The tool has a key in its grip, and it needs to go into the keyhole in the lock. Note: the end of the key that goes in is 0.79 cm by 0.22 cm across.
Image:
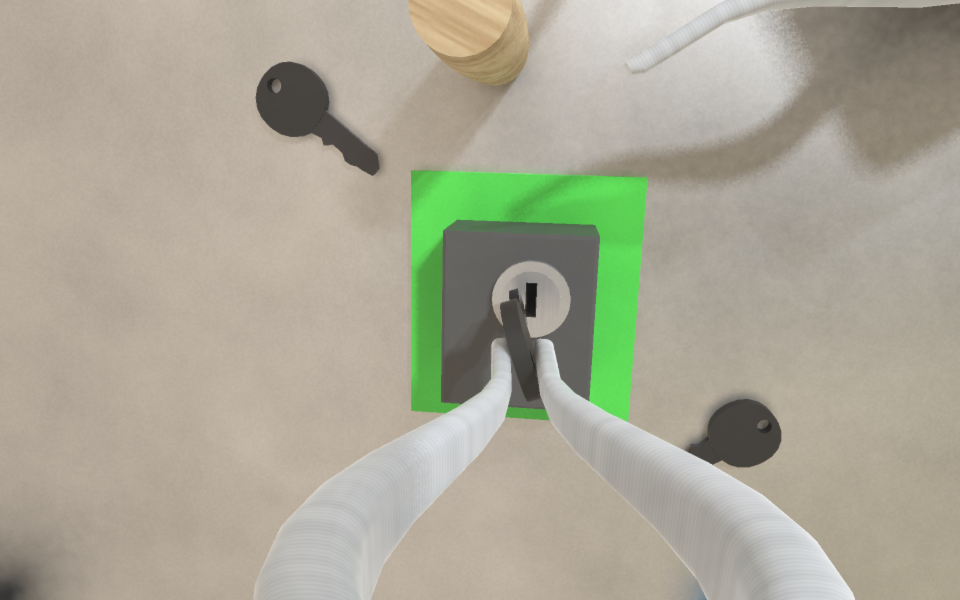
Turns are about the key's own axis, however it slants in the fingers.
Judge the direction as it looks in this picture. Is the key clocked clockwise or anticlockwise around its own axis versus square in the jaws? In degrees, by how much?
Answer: 18° anticlockwise

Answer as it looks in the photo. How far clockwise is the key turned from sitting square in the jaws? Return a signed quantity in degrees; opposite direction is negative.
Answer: -18

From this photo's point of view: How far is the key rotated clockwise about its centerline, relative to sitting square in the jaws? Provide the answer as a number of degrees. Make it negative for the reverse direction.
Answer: -18

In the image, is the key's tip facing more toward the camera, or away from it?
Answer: away
